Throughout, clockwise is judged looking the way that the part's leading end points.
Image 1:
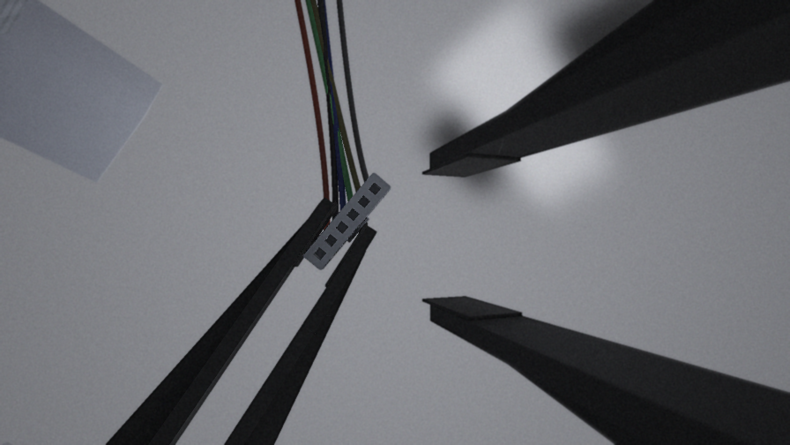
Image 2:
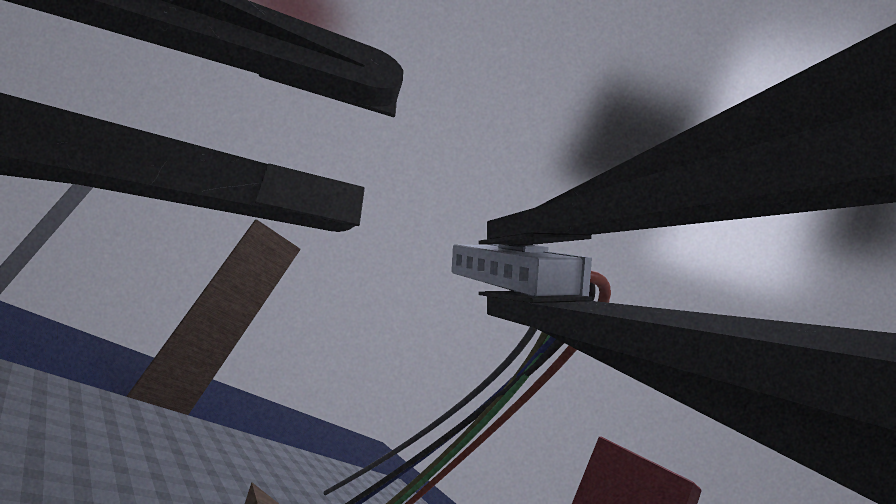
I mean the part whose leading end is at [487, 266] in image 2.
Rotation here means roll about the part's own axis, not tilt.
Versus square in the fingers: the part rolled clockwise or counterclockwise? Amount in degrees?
counterclockwise, 7 degrees
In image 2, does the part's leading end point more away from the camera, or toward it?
toward
